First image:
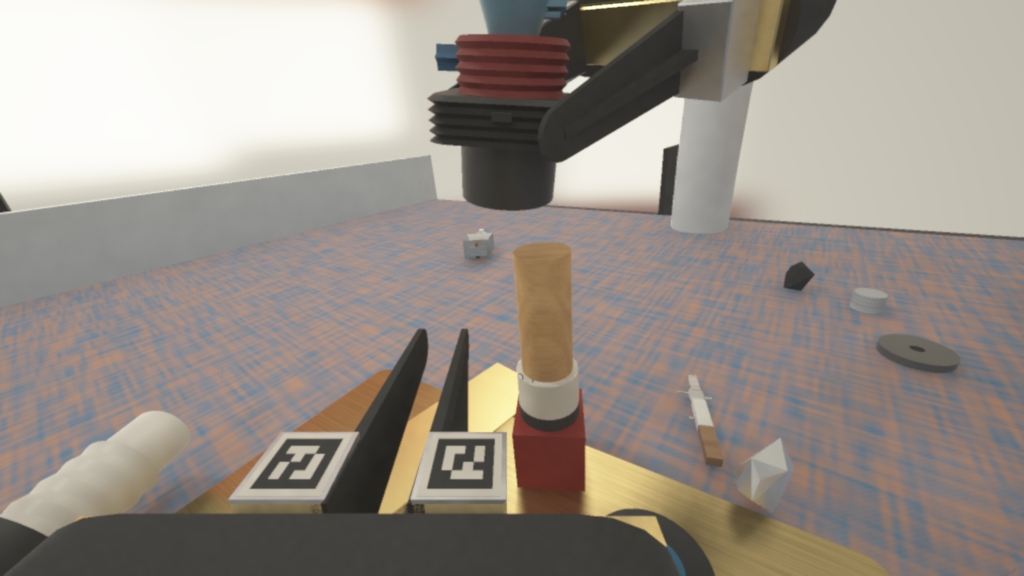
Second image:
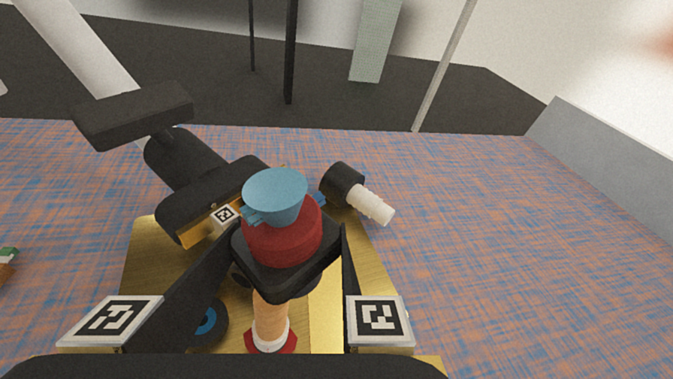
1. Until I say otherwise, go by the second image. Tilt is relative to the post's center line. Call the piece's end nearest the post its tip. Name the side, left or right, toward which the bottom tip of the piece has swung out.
right
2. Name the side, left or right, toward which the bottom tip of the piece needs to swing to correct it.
left
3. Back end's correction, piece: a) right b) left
a
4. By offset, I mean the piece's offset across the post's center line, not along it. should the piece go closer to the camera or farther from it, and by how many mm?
closer to the camera, 4.7 mm
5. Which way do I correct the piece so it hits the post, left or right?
left
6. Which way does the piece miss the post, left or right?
right
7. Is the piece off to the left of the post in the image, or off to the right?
It's off to the right.
